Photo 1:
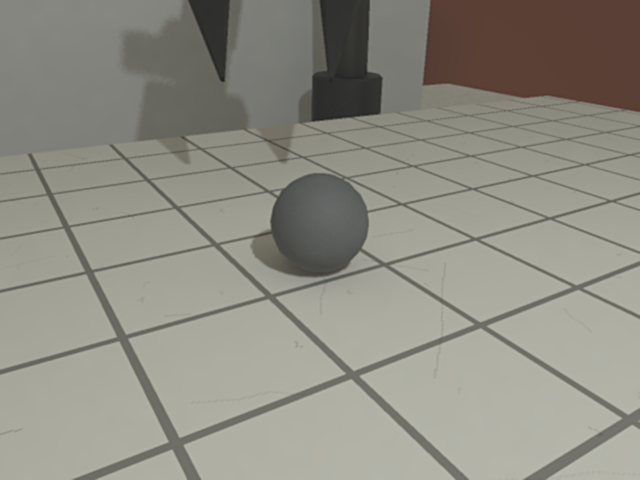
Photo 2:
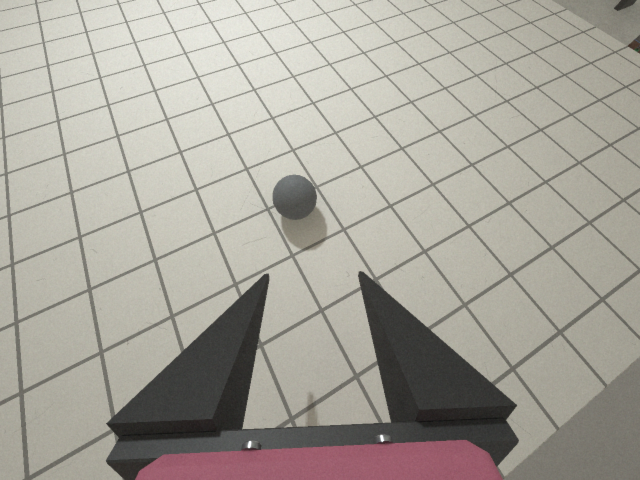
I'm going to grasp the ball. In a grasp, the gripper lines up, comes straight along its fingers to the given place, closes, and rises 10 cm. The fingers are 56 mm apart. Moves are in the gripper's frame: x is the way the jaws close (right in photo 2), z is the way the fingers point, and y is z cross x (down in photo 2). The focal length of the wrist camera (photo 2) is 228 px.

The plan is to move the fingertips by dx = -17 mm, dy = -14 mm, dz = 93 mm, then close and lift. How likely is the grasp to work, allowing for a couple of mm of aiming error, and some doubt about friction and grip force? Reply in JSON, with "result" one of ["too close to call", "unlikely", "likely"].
{"result": "likely"}

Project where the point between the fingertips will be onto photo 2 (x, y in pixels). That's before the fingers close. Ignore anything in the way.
(294, 204)

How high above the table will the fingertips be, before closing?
20 mm

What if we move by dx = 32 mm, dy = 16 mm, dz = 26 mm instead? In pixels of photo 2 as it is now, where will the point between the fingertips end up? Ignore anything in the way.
(355, 269)

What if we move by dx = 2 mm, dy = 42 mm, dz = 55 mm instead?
(316, 275)
